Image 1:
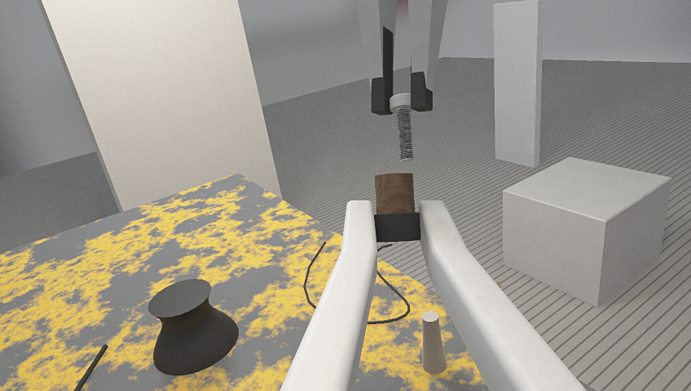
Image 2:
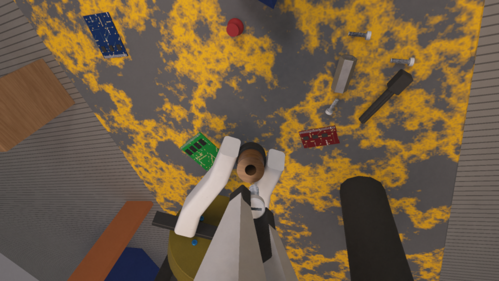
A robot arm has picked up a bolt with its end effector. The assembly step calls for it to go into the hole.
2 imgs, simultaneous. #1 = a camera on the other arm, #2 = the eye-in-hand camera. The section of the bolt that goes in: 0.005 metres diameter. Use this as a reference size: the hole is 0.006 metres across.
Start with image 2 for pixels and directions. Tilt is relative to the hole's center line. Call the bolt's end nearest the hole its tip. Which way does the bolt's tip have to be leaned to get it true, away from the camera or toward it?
Toward
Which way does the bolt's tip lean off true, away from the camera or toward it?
Away
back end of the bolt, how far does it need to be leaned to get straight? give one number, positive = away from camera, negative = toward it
+3°
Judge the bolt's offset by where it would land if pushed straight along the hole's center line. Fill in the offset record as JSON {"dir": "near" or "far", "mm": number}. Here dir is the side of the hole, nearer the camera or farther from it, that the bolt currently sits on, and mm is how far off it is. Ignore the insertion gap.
{"dir": "far", "mm": 8.6}
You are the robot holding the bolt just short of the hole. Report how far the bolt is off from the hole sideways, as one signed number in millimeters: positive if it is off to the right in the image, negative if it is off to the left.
+1.9 mm
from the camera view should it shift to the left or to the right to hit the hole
to the left
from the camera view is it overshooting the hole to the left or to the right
to the right
